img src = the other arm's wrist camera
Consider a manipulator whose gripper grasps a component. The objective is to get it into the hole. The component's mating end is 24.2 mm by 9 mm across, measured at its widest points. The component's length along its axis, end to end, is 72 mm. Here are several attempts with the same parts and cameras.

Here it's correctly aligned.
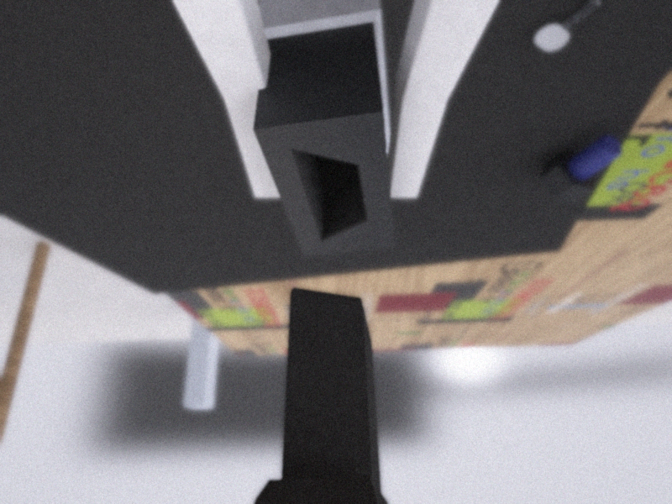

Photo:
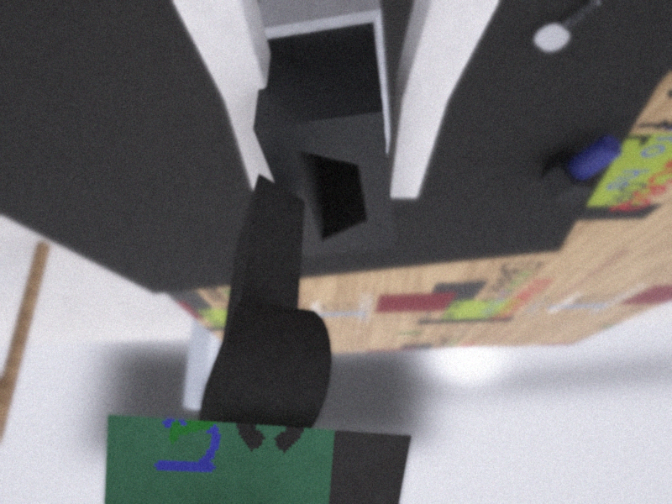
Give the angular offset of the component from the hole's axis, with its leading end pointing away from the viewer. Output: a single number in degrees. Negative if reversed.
-5

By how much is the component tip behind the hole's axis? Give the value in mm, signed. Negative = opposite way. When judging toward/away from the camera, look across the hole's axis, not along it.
2.7

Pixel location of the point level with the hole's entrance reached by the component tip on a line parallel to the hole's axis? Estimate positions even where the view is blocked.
(271, 205)

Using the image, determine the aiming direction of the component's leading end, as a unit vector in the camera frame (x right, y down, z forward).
[0.02, -0.87, 0.49]

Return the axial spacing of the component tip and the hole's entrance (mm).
2.7

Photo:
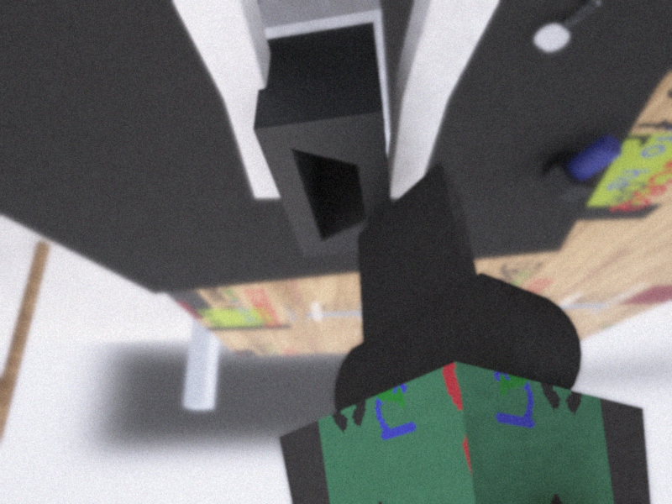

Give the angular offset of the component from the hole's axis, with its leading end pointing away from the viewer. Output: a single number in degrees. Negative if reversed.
0

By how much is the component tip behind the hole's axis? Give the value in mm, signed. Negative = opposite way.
4.0

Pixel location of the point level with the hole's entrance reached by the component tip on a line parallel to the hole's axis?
(413, 205)

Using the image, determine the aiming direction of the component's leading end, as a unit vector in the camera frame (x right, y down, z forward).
[-0.01, -0.83, 0.56]

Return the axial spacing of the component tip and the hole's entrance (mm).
0.9
